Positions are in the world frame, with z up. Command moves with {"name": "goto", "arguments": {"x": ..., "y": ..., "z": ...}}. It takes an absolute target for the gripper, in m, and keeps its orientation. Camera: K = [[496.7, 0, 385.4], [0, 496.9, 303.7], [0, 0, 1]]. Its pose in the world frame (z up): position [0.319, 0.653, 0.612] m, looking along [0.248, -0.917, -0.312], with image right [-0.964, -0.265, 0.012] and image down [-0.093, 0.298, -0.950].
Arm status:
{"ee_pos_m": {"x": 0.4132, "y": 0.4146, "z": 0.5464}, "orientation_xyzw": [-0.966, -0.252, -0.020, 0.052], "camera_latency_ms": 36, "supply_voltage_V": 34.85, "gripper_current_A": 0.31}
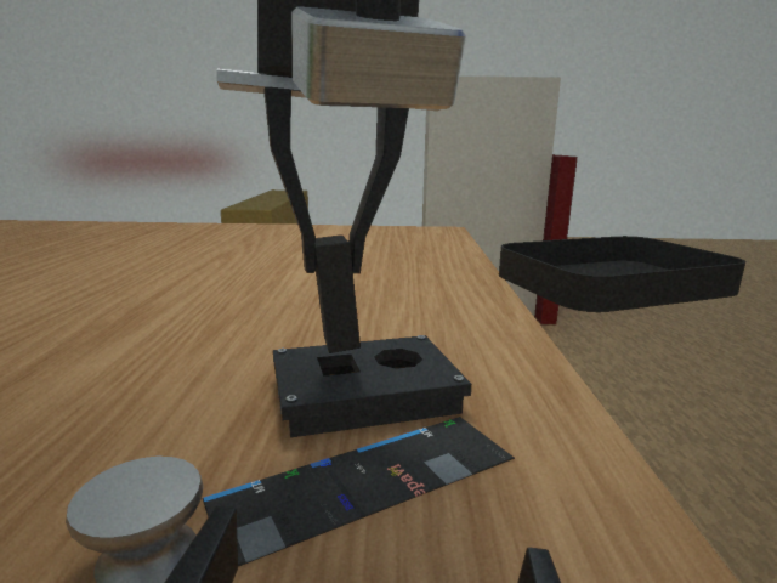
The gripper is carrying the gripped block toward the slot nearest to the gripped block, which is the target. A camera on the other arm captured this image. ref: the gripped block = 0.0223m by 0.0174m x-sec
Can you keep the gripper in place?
{"name": "goto", "arguments": {"x": 0.4132, "y": 0.4146, "z": 0.5464}}
